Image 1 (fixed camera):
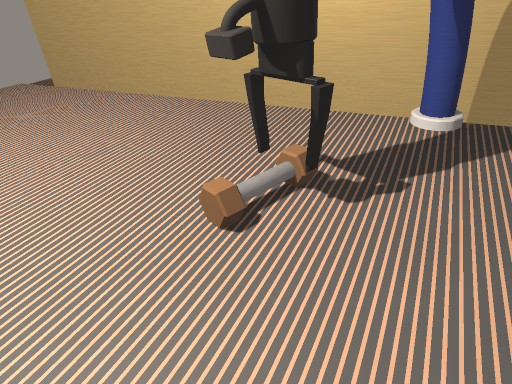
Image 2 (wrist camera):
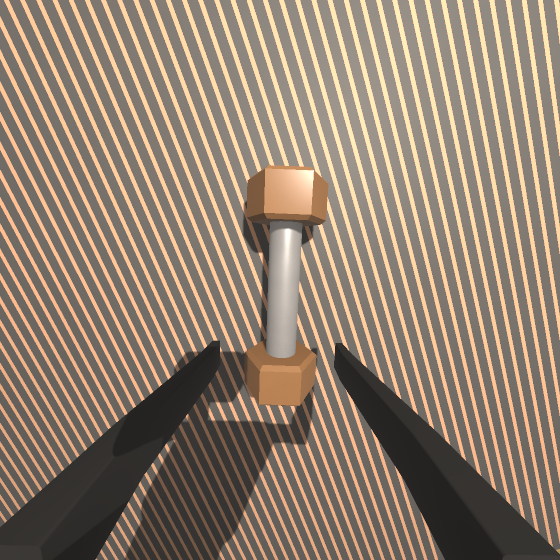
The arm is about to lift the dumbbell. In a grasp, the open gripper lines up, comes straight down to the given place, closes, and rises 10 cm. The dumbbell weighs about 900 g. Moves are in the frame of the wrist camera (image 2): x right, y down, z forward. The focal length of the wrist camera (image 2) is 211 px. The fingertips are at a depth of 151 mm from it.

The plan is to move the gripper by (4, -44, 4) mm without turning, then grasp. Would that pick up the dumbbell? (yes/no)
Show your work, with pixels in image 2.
Open fingertips: (226, 290) and (338, 293)
Their height above the table: 33 mm
Way in: clear.
The fingers overlap it by 4 mm from their tips.
They meet a corner or a slope.
That's too steep for friction to hold.
Answer: no
